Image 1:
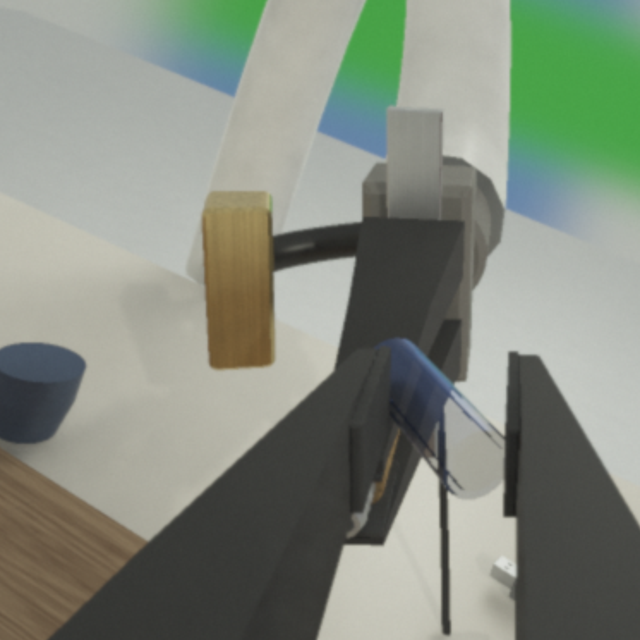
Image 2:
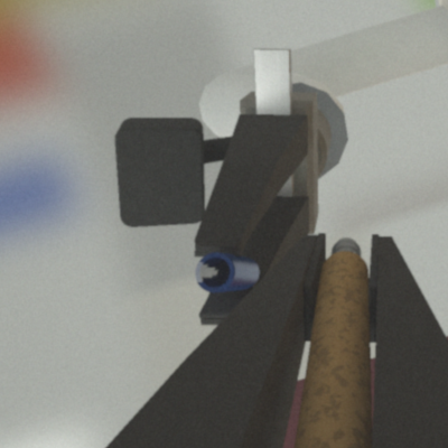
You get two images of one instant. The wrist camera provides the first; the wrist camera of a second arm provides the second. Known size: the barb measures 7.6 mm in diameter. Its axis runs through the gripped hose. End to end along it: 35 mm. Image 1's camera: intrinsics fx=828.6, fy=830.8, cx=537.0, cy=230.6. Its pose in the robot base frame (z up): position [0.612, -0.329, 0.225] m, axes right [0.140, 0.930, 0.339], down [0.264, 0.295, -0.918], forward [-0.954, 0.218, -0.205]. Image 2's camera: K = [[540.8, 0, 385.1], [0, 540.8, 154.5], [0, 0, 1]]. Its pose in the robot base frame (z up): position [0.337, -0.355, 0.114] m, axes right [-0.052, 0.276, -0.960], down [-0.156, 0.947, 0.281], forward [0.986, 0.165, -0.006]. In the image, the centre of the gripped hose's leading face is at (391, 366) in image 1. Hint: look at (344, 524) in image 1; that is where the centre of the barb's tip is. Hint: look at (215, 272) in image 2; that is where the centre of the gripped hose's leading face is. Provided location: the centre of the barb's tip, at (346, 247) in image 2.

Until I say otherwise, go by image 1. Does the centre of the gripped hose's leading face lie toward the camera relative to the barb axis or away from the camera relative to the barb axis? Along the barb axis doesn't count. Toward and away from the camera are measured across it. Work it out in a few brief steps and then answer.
Image 1: leading end at (391, 366), barb at (344, 524)
Image 2: leading end at (215, 272), barb at (346, 247)
Let g be the gap along the axis, d the offset away from image 1's camera, and s the offset to the right in image 1
s ≈ -0.8 mm
In image 1 it looks -26.6 mm out along the axis: 0.59 g + 0.8 d = -26.6
In image 2 it looks -34.7 mm across the axis (right is positive): 0.94 d + 0.33 s = -34.7
Solving: g = 4.6 mm, d = -36.6 mm
Answer: toward
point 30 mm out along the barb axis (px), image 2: (349, 206)
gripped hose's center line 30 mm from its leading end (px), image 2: (239, 272)
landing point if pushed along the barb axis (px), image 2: (210, 280)
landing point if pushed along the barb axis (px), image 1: (395, 355)
